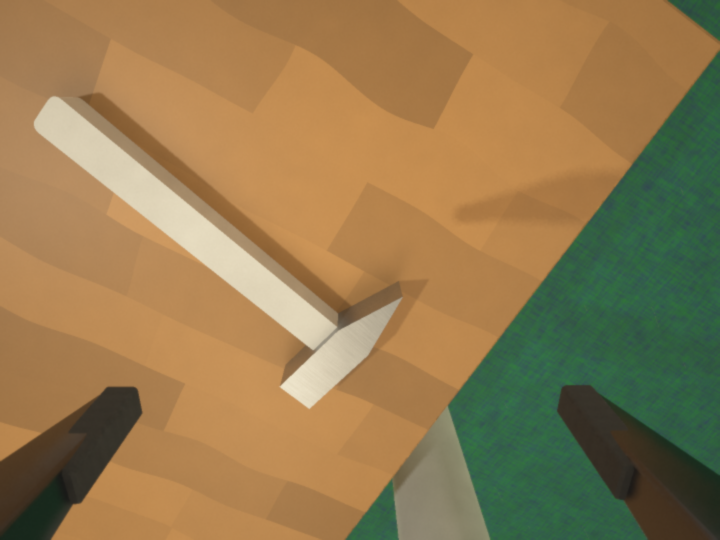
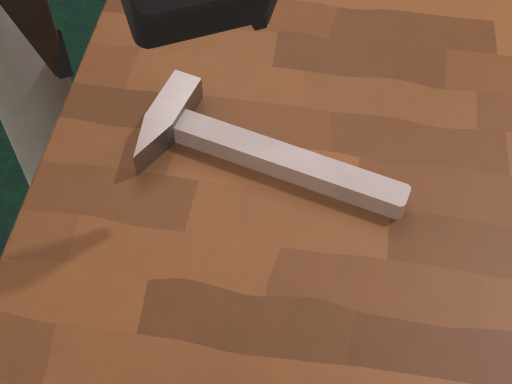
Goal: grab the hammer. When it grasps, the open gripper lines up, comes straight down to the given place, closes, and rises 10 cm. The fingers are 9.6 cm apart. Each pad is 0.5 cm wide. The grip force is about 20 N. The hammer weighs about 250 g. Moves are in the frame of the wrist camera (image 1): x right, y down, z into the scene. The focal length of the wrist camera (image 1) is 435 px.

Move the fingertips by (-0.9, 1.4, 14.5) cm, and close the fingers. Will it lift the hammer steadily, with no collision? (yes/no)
yes

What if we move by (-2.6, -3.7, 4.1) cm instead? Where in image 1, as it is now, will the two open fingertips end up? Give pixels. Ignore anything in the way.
(126, 246) and (422, 247)

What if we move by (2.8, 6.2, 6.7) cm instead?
(302, 510) and (551, 508)

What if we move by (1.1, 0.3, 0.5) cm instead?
(197, 406) and (594, 405)

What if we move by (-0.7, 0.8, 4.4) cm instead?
(186, 384) and (475, 383)

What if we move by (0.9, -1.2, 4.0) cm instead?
(231, 325) and (529, 325)

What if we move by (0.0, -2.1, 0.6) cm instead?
(152, 307) and (547, 307)

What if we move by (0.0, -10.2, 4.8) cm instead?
(212, 57) and (494, 60)
